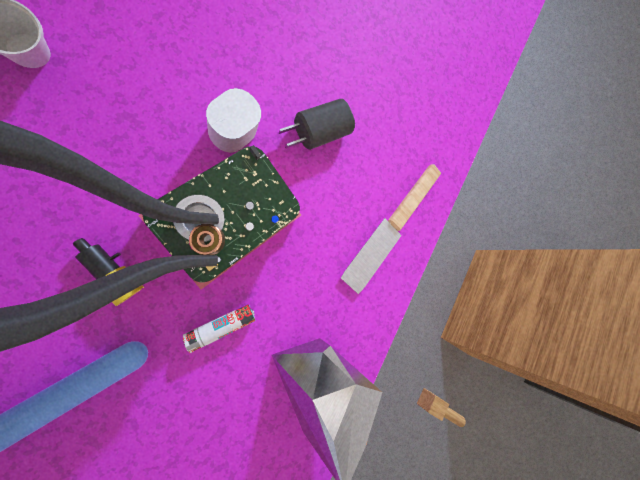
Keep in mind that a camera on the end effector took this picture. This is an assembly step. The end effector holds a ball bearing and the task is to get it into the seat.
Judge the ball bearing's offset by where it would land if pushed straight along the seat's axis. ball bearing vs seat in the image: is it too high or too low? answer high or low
low
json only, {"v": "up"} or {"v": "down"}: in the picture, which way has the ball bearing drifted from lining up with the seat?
{"v": "down"}
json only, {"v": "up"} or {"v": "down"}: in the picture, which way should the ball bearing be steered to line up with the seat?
{"v": "up"}
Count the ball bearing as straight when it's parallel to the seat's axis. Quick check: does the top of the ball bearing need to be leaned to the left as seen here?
No.
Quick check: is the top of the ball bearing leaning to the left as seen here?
Yes.
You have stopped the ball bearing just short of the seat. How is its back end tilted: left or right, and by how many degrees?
Left, 14°
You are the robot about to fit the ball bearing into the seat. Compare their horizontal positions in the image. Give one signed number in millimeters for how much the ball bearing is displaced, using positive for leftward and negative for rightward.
-6.2 mm
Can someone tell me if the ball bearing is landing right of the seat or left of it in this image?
It's landing right of it.
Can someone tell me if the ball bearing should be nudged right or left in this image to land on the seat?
It should be nudged left.
